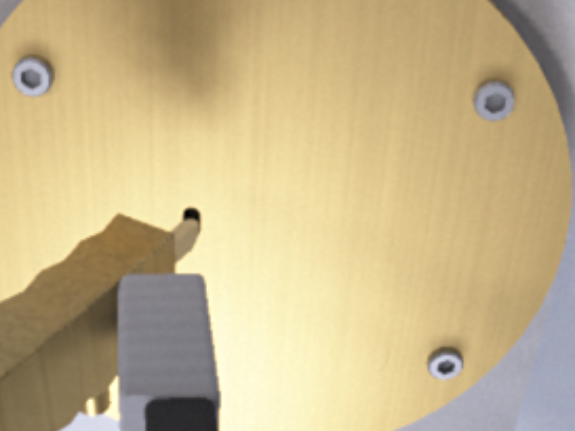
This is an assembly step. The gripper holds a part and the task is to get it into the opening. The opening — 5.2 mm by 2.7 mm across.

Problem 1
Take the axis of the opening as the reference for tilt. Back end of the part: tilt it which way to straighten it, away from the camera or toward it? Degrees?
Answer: Toward the camera, 7°
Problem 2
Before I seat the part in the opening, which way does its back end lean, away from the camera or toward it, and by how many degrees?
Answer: Away from the camera, by 7 degrees.
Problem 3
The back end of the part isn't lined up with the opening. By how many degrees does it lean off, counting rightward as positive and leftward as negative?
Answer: -26°
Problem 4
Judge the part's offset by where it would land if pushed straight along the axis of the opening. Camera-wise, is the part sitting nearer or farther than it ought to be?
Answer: nearer
